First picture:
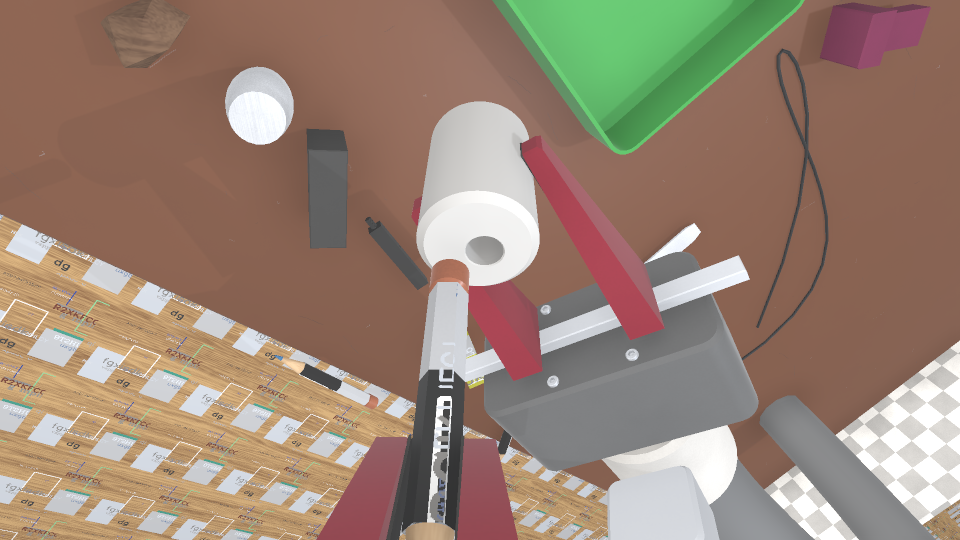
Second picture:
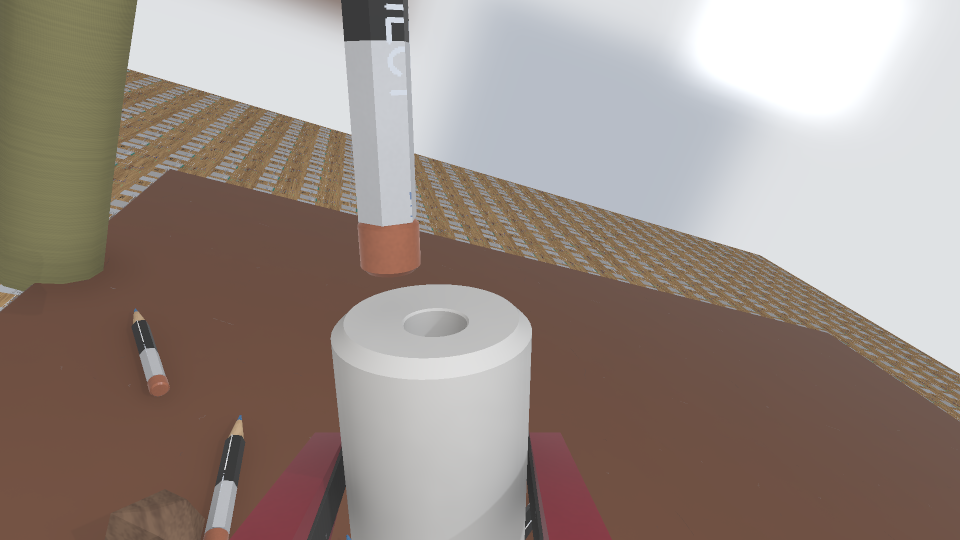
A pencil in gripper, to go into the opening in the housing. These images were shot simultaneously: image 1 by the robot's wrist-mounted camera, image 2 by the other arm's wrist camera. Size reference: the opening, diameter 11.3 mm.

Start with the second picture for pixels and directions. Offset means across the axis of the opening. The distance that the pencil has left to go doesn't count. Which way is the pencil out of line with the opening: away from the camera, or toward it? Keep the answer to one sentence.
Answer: It is out of line away from the camera.
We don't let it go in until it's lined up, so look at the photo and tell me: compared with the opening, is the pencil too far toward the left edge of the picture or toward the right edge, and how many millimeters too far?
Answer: Toward the left edge, 7.5 mm
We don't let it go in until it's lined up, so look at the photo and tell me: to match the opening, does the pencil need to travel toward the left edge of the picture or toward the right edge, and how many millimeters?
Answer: Toward the right edge, 7.5 mm
